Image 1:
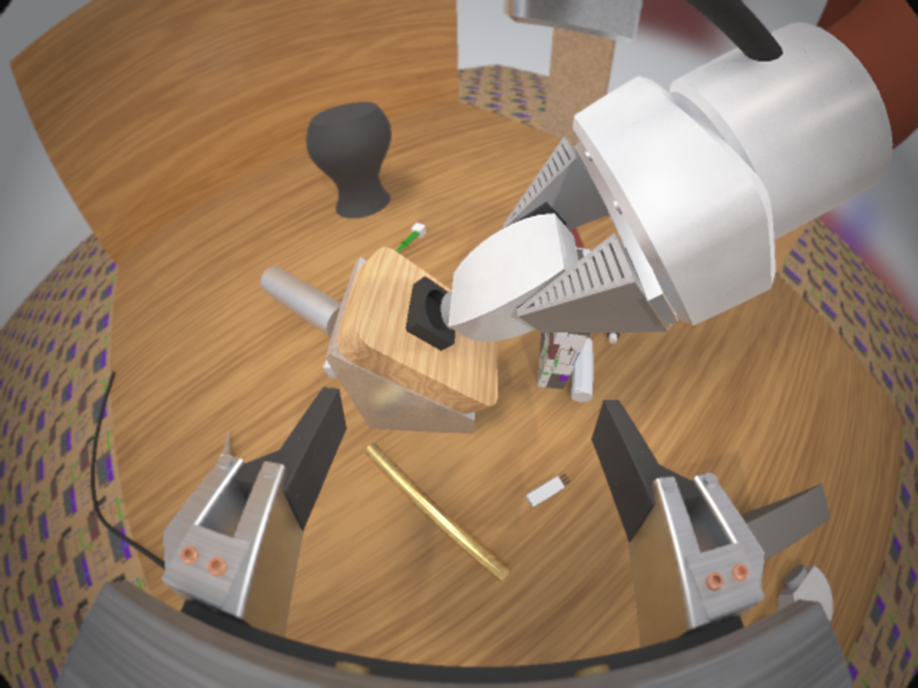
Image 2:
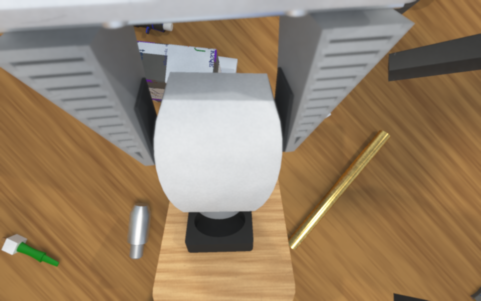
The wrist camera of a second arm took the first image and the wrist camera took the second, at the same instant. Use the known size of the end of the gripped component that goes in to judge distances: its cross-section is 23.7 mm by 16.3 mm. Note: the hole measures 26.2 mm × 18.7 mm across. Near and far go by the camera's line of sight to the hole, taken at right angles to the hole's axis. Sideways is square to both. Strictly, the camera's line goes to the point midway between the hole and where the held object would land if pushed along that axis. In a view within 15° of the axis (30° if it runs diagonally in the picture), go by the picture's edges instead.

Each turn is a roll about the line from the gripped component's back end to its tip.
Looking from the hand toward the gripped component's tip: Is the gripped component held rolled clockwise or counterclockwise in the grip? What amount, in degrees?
clockwise, 4°
